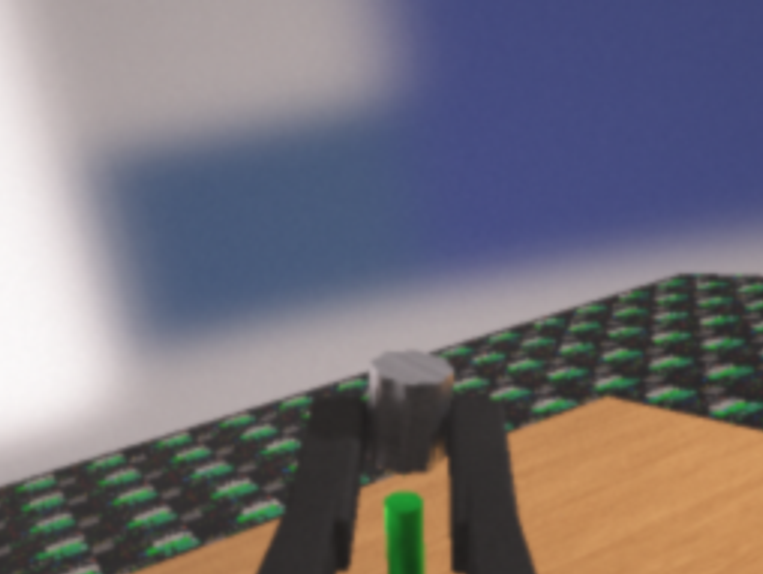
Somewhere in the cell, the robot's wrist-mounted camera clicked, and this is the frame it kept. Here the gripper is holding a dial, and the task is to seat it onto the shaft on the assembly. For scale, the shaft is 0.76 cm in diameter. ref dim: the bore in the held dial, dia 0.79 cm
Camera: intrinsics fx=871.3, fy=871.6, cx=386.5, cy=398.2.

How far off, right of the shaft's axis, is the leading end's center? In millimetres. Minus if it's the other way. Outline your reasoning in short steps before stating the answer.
Leading end at [404, 455], shaft at [403, 501]
Gap along the axis ≈ 8.7 mm
Pushed straight on, it lands at [405, 494]
Its miss has a component of 2.8 px right
Scale that way ≈ 5.15 px/mm
Offset = 2.8 / 5.15 = 0.5 mm
So: 0.5
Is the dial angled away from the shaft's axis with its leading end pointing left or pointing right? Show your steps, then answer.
Leading end at [404, 455]
10 mm back along its center line: [408, 409]
If it were straight, that would be at [402, 409]
The difference has a component of 6.1 px right
At about 5.37 px/mm, that's 6.1 / 5.37 = 1.1 mm
Its back end leans asin(1.1 / 10) = 6° that way, so its leading end points left
So: Left
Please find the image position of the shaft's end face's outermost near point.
[403, 512]
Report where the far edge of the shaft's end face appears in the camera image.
[402, 490]
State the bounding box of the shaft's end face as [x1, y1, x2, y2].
[383, 490, 422, 512]
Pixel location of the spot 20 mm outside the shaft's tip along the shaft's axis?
[399, 409]
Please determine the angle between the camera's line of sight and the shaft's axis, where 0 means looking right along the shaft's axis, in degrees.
57°
